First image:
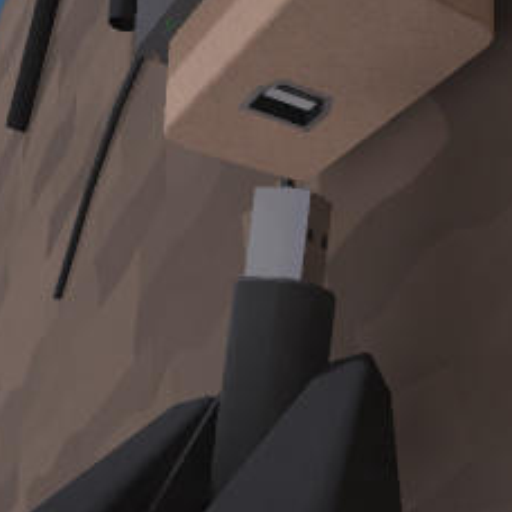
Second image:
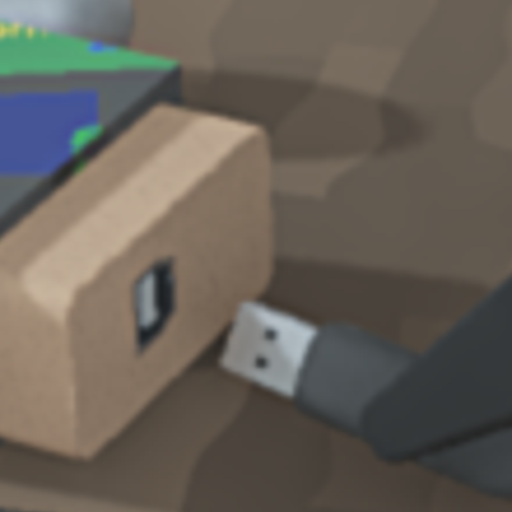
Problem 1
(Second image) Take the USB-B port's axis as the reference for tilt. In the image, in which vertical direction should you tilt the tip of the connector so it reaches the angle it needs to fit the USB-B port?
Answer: Down
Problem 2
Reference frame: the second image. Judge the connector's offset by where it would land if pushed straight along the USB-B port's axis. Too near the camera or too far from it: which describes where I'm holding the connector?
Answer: Too far from it.
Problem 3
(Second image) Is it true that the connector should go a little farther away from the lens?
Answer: No
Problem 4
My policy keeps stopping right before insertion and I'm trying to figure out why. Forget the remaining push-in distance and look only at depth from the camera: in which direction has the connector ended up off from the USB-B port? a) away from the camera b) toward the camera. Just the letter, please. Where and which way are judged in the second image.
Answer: a
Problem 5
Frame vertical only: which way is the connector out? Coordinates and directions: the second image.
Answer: Toward the bottom
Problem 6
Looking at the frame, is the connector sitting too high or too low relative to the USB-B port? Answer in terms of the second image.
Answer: Too low
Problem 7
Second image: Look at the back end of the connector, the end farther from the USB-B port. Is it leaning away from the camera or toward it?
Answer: Toward it
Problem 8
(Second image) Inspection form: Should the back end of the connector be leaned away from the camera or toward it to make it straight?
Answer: The back end should be leaned 9° away from the camera.
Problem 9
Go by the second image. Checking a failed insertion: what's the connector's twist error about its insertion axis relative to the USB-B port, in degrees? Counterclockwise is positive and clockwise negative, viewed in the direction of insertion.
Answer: -32°
